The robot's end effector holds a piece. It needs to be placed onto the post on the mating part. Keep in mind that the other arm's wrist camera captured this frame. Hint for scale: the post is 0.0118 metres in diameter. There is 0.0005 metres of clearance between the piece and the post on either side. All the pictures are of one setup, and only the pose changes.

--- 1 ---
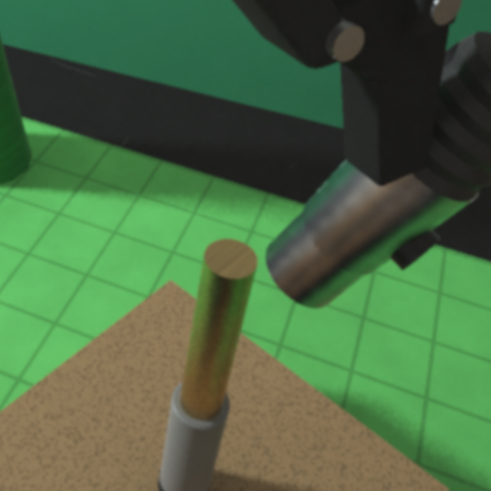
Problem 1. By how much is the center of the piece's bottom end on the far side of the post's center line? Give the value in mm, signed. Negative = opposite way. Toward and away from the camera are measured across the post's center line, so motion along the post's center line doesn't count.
-2
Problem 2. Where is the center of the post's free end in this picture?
(230, 258)
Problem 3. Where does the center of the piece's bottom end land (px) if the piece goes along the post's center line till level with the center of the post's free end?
(295, 283)

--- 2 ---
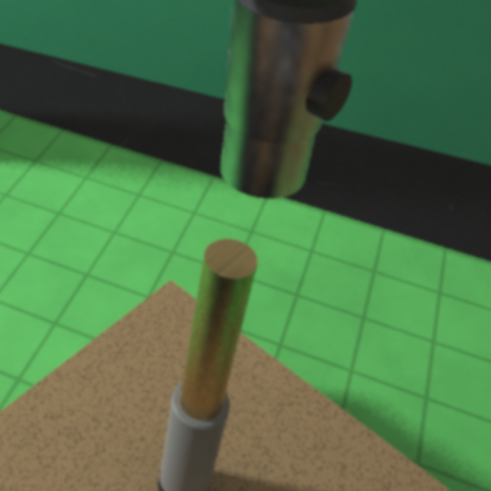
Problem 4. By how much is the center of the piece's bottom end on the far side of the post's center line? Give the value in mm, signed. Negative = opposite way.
5
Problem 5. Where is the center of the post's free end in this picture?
(230, 258)
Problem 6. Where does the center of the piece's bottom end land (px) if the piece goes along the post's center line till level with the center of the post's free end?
(246, 243)

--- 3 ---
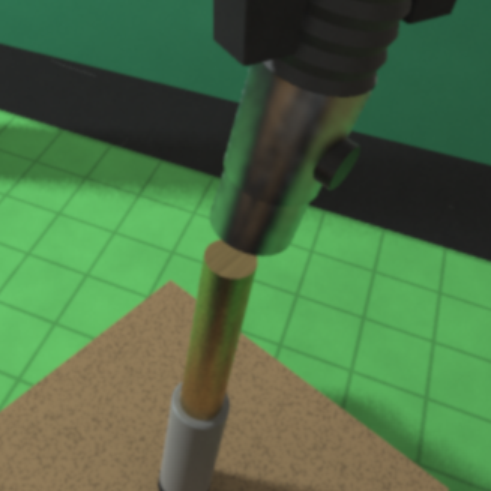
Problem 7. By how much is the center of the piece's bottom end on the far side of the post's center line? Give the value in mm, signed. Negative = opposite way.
-4
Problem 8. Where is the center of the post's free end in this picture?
(230, 258)
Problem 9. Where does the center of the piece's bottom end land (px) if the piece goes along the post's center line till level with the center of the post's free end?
(240, 273)

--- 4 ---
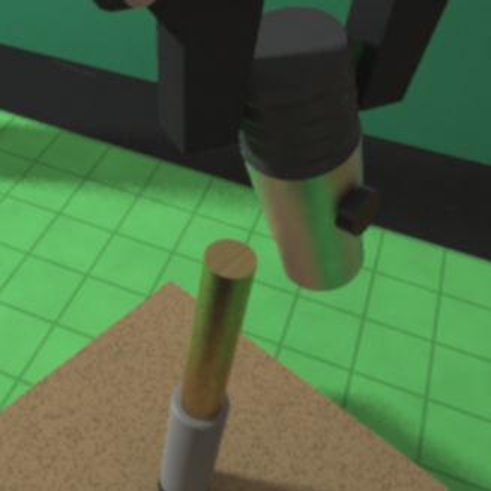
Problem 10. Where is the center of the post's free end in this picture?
(230, 258)
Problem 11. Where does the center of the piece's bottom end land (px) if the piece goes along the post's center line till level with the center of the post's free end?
(316, 271)

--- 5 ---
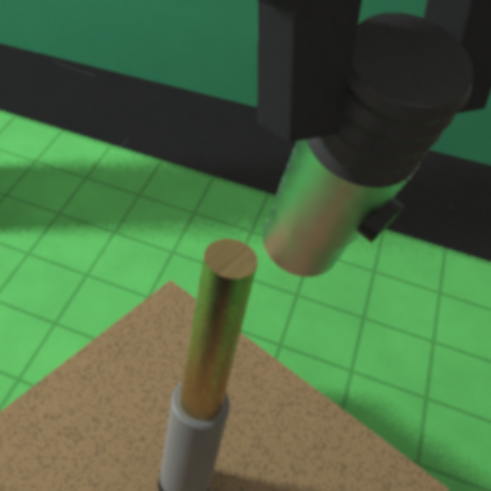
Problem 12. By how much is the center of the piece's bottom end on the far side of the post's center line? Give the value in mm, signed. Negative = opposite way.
6
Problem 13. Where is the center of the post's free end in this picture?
(230, 258)
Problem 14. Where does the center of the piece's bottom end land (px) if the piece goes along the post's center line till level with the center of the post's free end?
(297, 254)

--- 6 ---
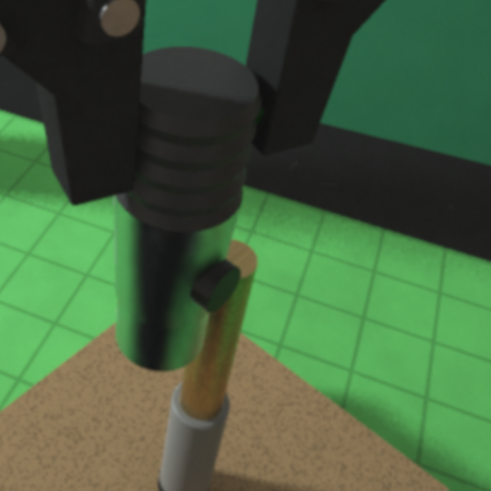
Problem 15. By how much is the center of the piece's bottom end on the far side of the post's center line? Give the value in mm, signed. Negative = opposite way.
-24
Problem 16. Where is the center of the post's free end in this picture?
(230, 258)
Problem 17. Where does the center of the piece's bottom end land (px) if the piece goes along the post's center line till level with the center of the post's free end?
(159, 335)
